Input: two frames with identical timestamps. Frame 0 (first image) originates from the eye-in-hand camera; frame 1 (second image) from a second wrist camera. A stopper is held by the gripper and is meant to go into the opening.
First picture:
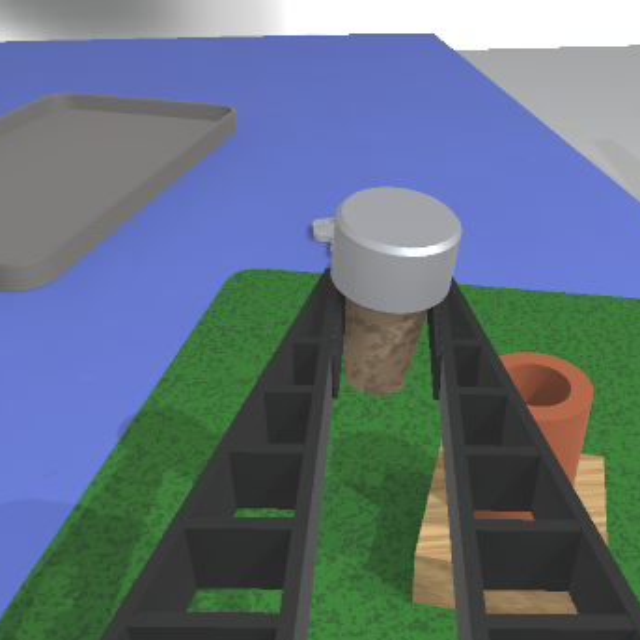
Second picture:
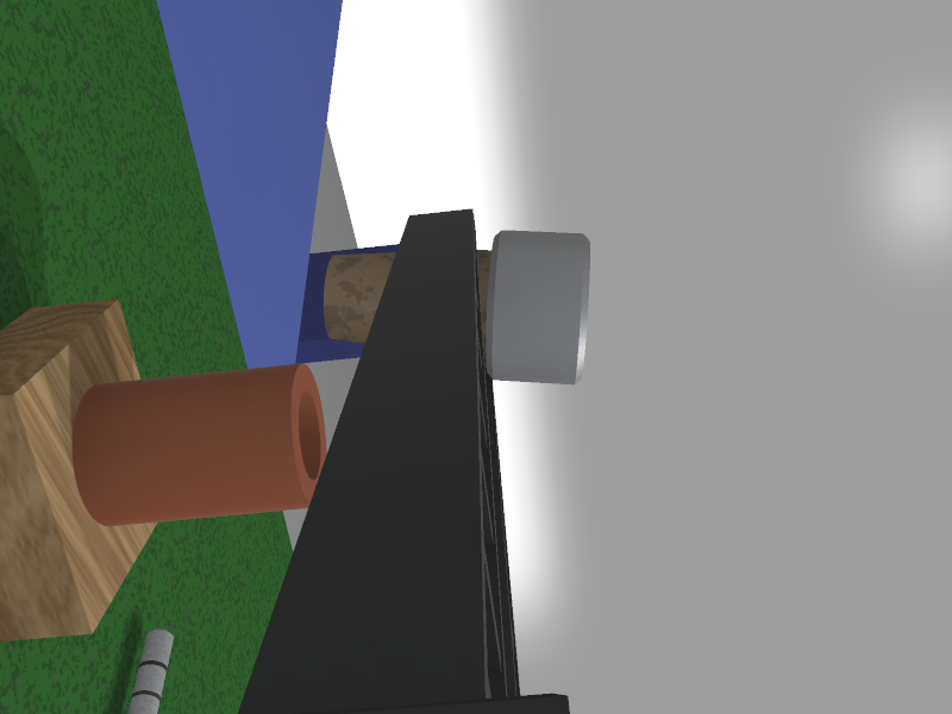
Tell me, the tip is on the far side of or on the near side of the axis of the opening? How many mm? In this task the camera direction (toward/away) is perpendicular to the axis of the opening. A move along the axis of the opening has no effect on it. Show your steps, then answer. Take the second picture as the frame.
The second picture: tip at [333, 296], opening at [310, 435]
The first picture: tip at [375, 374], opening at [535, 384]
Let g be the gap along the axis, d the offset away from the second picture's camera, and s the offset downward in the second picture
s ≈ -22.9 mm
In the second picture it looks 5.3 mm out along the axis: 0.97 g + 0.23 d + 0.01 s = 5.3
In the first picture it looks -3.1 mm out along the axis: 0.81 g + 0.55 d - 0.2 s = -3.1
Solving: g = 13.8 mm, d = -34.4 mm
Answer: 34.4 mm to the near side
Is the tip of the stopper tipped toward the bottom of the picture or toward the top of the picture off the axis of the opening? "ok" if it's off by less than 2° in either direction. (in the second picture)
Up
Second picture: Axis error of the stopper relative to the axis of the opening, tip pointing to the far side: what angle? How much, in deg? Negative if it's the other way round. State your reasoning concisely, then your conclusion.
If it were straight, the stopper would be seen about 79° from end-on
It's seen about 77° from end-on
Its tail end leans 79 - 77 = 2° to the near side, so its tip points to the far side
Answer: 2
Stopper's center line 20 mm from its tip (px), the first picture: [387, 298]
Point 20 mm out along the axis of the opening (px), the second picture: [414, 424]
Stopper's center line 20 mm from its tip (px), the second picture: [463, 303]
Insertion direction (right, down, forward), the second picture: [-0.99, 0.10, 0.06]
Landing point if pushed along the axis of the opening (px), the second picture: [245, 306]
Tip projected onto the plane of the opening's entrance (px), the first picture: [375, 424]
